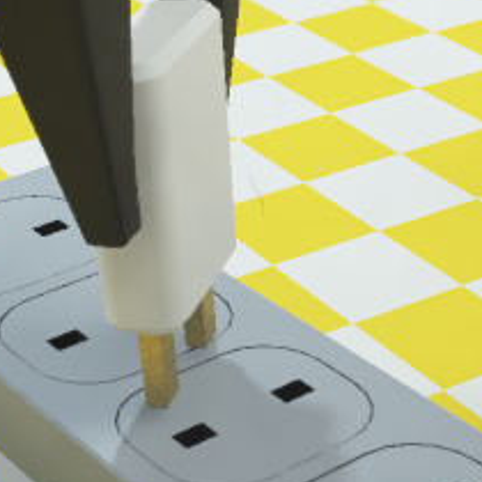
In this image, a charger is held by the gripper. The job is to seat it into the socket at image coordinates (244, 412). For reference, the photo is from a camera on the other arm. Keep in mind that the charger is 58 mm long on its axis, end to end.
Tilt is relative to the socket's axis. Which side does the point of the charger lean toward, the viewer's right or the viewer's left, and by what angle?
The viewer's right, 5.4°
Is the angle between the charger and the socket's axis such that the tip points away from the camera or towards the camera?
Towards
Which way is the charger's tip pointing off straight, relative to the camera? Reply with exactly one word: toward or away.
toward
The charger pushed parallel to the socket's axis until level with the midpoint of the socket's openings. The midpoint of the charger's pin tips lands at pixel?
x=183, y=373
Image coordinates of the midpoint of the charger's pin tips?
x=183, y=369
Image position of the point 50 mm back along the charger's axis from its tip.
x=153, y=84
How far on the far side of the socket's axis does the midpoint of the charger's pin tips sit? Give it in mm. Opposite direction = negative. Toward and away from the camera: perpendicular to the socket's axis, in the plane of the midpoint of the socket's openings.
12.2
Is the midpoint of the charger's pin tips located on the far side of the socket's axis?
Yes
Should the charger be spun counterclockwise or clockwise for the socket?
Clockwise
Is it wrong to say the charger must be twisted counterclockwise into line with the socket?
Yes
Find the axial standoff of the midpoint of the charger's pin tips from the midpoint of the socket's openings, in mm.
0.9 mm
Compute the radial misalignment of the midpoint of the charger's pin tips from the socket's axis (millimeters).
16.5 mm
